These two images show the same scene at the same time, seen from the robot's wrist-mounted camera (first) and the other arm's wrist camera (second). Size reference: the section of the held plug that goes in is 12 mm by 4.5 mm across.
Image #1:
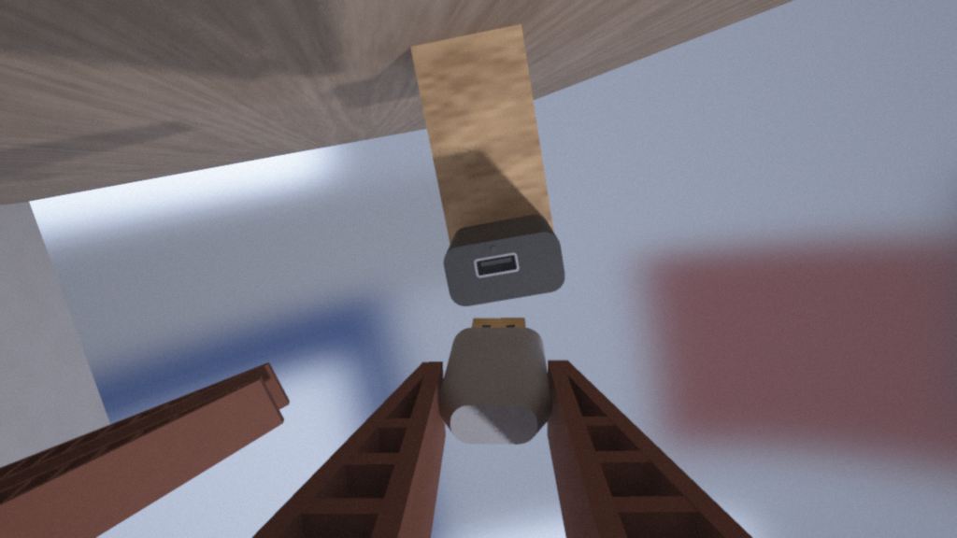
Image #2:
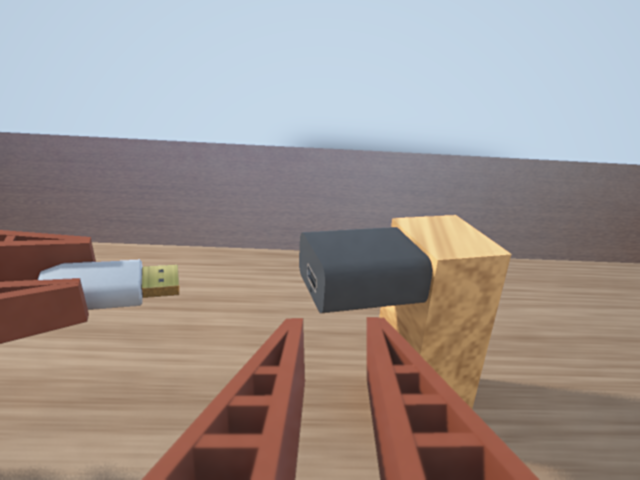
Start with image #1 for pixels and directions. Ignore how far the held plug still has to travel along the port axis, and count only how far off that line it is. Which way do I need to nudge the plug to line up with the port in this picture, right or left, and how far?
Left, 0.7 mm
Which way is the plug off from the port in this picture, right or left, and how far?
Right, 0.7 mm
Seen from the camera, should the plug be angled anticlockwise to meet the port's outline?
Yes
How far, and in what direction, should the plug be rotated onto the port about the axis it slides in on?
9 degrees counterclockwise
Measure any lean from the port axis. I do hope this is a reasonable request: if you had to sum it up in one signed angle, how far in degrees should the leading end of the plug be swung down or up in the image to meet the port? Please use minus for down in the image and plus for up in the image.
-2°
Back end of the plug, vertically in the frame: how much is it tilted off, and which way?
2°, down
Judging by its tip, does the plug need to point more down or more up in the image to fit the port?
down
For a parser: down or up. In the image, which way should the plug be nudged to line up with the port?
up
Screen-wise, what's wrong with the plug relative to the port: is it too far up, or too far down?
It's too far down on the screen.
